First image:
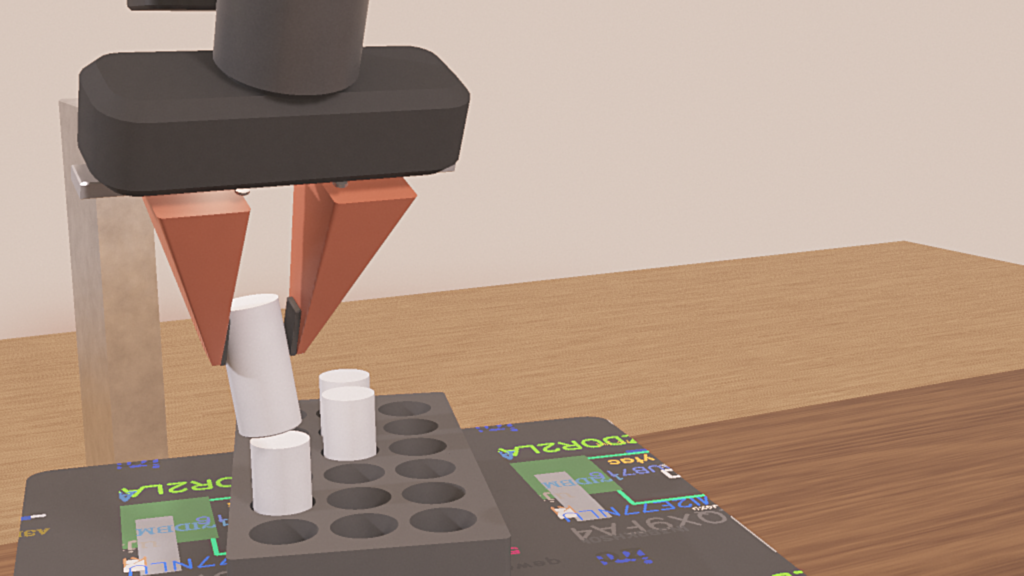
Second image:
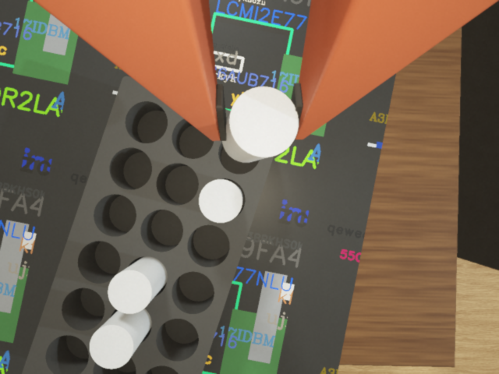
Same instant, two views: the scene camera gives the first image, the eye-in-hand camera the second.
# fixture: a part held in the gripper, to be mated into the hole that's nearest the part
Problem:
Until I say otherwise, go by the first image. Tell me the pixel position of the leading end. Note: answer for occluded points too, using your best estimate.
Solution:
(270, 428)
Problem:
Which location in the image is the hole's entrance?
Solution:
(283, 531)
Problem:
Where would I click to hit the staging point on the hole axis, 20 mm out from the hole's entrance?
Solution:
(281, 481)
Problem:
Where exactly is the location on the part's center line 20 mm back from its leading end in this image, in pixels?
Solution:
(261, 377)
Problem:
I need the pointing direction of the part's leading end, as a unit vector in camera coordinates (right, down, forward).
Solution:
[0.14, 0.97, 0.21]
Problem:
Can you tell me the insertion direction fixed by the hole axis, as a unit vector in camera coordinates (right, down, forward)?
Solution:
[0.01, 0.98, 0.20]
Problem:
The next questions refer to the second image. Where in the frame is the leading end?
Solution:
(245, 138)
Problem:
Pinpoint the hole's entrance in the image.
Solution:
(239, 153)
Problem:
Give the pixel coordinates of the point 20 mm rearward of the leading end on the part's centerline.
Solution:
(251, 133)
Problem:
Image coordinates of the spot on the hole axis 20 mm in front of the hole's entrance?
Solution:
(238, 148)
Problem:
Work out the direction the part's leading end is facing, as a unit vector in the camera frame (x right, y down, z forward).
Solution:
[-0.14, -0.04, 0.99]
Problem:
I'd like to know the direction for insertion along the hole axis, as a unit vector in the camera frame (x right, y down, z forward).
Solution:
[-0.02, 0.01, 1.00]
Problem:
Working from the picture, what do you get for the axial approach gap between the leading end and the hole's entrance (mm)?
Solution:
42.2
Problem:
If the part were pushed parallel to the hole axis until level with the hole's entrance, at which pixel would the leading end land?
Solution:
(245, 150)
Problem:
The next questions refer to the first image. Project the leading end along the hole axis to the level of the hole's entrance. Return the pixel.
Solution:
(275, 534)
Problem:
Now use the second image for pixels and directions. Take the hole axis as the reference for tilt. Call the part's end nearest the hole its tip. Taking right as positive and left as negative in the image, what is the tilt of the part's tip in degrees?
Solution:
-7°
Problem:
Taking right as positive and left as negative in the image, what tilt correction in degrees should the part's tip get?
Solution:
7°
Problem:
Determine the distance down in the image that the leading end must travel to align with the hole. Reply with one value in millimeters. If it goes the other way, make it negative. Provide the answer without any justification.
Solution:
+1.9
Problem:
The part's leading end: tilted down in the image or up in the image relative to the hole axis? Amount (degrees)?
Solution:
3° up
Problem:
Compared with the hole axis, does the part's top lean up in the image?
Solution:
No
